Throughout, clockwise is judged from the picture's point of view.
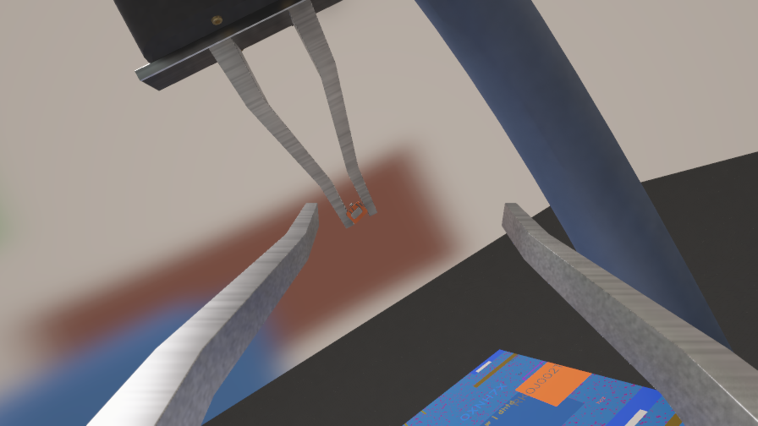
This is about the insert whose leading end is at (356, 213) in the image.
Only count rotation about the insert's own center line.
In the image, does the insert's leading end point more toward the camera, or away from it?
Toward

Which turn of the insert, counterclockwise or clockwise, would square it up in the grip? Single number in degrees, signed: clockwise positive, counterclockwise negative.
18
